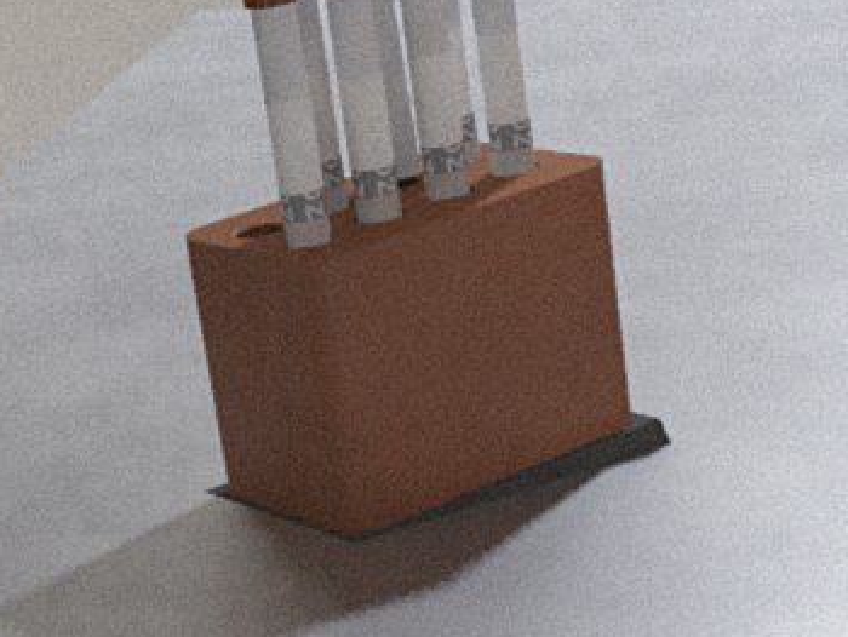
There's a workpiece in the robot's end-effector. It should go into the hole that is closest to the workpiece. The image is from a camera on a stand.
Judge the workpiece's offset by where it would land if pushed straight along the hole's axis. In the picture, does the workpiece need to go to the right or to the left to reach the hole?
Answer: It needs to go to the left.
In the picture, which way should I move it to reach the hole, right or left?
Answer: left
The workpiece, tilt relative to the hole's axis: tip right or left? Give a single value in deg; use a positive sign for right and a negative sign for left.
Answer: 0.8
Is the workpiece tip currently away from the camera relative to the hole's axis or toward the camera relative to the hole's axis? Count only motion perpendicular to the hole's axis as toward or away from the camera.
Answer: away
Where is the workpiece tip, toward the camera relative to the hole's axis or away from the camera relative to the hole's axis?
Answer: away
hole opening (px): (394, 184)
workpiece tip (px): (400, 175)
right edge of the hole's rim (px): (417, 180)
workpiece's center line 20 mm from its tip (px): (385, 81)
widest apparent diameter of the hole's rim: 47 px
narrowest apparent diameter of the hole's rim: 11 px
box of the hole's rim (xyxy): [371, 177, 418, 190]
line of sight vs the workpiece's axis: 79.7°
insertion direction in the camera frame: [0.19, 0.92, 0.35]
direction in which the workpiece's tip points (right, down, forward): [0.19, 0.93, 0.30]
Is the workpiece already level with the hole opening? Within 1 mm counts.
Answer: yes
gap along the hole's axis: 0.4 mm
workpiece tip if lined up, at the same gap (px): (394, 182)
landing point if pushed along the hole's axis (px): (400, 176)
